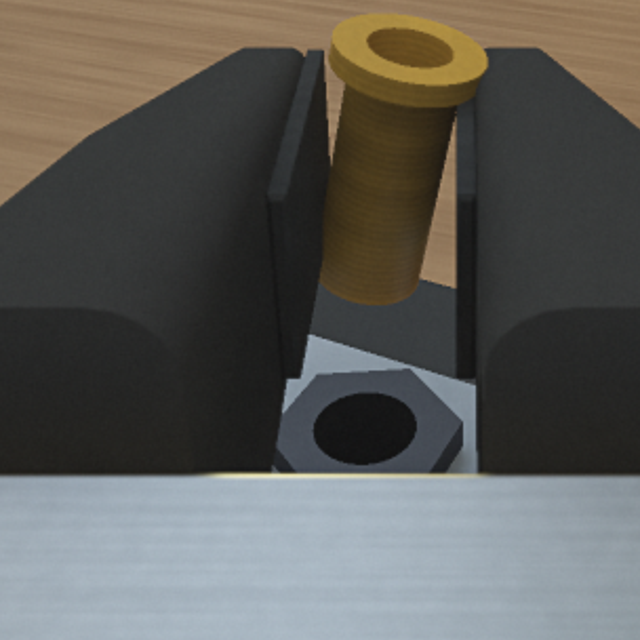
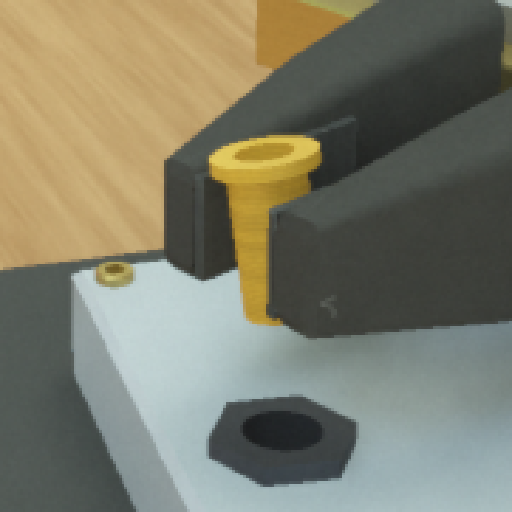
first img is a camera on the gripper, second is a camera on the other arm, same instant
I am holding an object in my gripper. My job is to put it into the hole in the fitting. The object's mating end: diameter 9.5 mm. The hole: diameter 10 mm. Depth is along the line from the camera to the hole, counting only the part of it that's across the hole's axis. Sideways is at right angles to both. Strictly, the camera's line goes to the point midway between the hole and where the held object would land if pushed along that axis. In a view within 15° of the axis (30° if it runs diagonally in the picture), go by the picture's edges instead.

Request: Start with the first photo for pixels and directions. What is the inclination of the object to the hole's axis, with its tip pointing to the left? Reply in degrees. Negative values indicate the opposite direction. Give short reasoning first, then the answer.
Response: Tip at [366, 272]
20 mm back along its center line: [405, 74]
If it were straight, that would be at [357, 70]
The difference has a component of 47.5 px to the right
At about 12.26 px/mm, that's 47.5 / 12.26 = 3.9 mm
Its back end leans asin(3.9 / 20) = 11° that way, so its tip points to the left
So: 11
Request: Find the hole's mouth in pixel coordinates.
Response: [365, 427]
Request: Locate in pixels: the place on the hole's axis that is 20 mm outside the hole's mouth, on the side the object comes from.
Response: [356, 256]
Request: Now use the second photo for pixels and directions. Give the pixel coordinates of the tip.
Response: [283, 311]
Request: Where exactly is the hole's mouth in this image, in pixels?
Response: [282, 430]
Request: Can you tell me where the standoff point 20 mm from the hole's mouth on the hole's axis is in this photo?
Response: [287, 304]
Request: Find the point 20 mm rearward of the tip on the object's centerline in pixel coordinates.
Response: [266, 170]
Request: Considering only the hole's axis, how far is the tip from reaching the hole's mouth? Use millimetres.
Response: 18.5 mm
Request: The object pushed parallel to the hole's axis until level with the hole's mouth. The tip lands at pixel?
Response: [279, 427]
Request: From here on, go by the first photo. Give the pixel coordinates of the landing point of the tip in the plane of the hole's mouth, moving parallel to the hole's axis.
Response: [373, 429]
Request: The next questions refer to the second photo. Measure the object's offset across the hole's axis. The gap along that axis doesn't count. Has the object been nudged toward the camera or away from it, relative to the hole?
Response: Away from it
